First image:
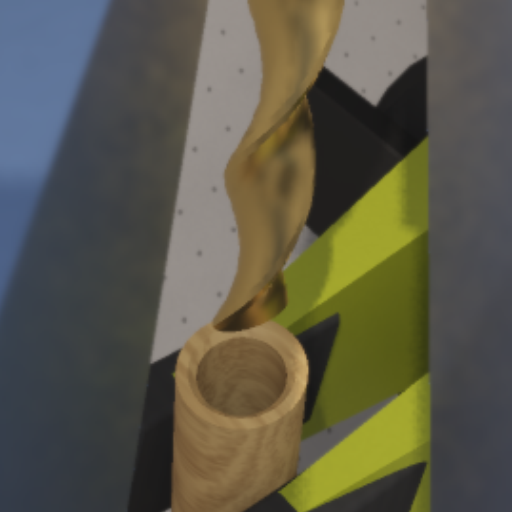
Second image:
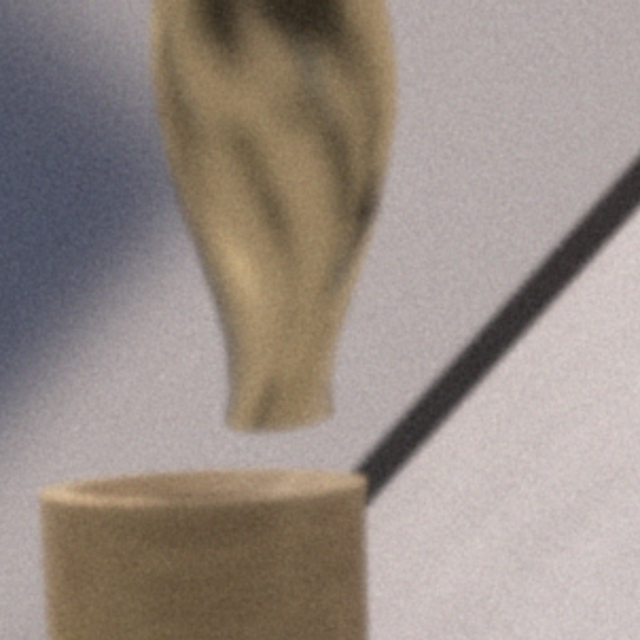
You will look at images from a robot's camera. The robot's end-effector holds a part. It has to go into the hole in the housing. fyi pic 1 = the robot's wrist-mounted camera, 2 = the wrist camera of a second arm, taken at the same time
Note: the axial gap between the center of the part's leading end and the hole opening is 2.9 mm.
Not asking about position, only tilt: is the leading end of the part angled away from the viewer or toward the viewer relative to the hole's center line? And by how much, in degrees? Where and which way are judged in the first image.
Toward, 4°
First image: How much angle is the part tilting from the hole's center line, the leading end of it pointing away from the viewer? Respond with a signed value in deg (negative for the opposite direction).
-4
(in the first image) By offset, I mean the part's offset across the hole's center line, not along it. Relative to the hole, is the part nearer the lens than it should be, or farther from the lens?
Farther
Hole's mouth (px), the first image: (242, 369)
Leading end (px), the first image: (250, 311)
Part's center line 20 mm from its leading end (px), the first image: (271, 165)
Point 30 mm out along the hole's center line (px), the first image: (257, 158)
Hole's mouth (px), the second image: (202, 484)
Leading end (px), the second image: (280, 416)
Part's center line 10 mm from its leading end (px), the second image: (275, 146)
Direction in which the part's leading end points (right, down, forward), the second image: [0.02, 0.97, 0.24]
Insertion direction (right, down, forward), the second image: [0.04, 0.99, 0.16]
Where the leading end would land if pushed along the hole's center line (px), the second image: (283, 491)
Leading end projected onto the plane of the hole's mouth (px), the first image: (249, 329)
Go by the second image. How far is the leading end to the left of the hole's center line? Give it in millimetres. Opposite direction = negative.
-3.2
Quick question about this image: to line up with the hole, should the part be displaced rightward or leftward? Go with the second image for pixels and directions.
It should be displaced leftward.
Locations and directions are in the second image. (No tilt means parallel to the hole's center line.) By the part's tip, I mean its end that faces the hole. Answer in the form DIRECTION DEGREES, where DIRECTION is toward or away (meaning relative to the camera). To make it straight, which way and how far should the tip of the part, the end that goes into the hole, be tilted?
toward 4
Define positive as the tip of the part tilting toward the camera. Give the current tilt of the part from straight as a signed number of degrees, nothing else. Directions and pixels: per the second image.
-4
